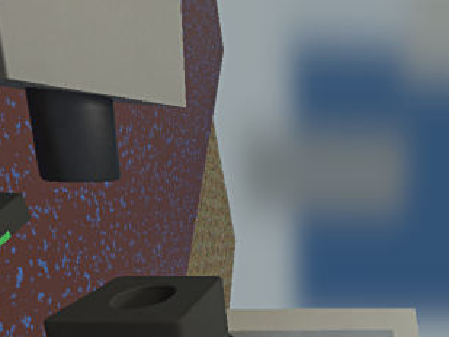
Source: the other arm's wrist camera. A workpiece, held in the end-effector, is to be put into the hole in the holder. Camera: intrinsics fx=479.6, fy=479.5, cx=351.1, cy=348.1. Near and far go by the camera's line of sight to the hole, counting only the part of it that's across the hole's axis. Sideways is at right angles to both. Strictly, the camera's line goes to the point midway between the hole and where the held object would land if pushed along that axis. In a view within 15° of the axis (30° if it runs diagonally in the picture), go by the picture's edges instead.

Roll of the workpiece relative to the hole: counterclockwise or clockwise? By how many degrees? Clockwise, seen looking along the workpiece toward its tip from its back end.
Clockwise, 13.6°
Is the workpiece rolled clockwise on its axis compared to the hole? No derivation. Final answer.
Yes
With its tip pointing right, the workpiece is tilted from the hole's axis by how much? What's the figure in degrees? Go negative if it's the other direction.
-4.2
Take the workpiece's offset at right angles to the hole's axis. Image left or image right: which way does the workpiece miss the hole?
Image left
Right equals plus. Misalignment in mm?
-6.6 mm
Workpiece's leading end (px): [82, 179]
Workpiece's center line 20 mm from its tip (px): [65, 49]
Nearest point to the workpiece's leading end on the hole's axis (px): [123, 178]
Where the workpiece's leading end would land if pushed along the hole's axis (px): [108, 297]
